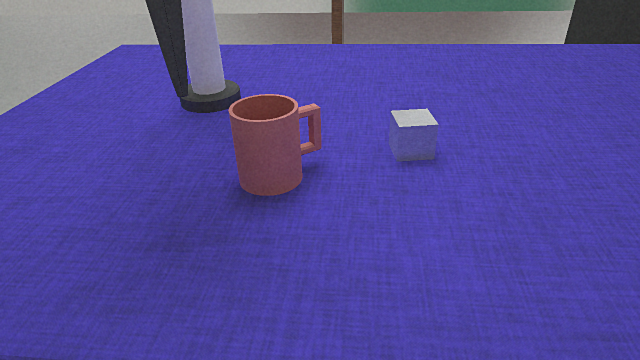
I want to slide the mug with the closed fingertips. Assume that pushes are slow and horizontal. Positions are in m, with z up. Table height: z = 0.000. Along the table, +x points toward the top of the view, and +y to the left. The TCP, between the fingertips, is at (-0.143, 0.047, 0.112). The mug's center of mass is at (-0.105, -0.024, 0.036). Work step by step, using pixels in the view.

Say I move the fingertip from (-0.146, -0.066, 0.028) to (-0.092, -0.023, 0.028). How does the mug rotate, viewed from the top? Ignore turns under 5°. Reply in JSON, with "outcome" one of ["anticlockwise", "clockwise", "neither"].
Center of mass: (273, 147)
Path: (313, 173) to (274, 147)
Looking along the push, its line passes 0.008 m right of the center of mass.
Pushing on the right turns it counterclockwise.
Answer: {"outcome": "anticlockwise"}
